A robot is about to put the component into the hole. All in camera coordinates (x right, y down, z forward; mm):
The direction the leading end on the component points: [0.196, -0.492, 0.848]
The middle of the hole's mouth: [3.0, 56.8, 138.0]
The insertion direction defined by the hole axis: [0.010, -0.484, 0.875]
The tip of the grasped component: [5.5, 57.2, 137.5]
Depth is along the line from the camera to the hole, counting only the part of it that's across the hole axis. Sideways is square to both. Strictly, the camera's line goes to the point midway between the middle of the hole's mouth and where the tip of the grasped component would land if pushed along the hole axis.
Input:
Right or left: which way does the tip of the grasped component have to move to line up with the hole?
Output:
Left
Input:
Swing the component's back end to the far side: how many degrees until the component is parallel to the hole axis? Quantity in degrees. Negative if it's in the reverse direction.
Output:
-1
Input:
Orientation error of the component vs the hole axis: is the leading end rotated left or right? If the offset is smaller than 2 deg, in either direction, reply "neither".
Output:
Right
